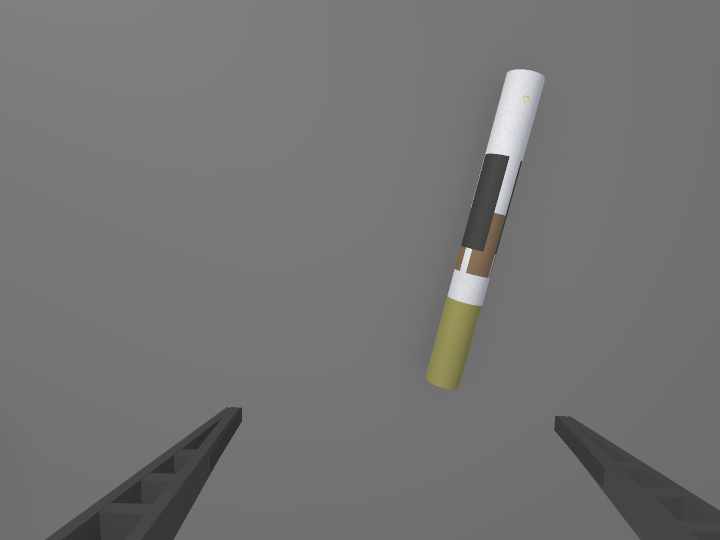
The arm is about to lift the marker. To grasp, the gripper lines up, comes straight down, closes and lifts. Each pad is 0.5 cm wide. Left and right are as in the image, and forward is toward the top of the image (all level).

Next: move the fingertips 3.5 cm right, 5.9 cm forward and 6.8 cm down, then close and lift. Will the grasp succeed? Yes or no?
Yes

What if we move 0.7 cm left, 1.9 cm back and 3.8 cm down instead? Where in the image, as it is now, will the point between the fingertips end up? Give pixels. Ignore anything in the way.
(375, 420)

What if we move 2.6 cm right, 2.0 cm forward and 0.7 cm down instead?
(476, 352)

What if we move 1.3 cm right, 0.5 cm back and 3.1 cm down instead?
(424, 395)

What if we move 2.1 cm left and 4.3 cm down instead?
(341, 370)

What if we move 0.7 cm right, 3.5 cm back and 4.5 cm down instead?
(405, 448)

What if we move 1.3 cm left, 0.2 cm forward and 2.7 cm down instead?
(357, 379)

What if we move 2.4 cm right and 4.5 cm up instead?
(520, 515)
